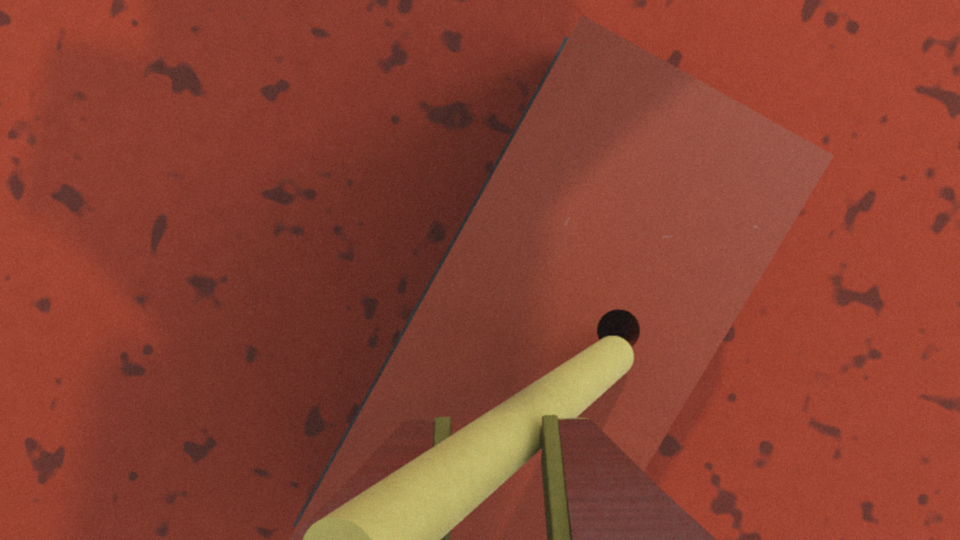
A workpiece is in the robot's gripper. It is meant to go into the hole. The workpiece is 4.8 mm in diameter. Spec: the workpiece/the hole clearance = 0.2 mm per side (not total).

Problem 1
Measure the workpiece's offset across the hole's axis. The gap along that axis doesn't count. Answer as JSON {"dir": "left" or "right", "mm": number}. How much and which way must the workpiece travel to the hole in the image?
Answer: {"dir": "right", "mm": 0.8}
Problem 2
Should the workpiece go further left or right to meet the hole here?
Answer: right
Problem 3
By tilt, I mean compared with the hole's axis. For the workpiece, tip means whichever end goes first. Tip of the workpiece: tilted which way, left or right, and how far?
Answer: 19.1° to the right
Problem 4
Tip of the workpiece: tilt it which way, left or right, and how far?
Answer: 19.1° to the left
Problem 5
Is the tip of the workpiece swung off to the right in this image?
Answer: Yes.
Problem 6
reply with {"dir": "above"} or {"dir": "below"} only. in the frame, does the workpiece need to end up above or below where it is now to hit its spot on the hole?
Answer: {"dir": "above"}
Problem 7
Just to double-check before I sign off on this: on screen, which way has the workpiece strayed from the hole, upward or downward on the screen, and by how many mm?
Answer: Downward, 2.7 mm
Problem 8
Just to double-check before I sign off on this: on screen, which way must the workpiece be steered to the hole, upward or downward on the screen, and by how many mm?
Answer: Upward, 2.7 mm
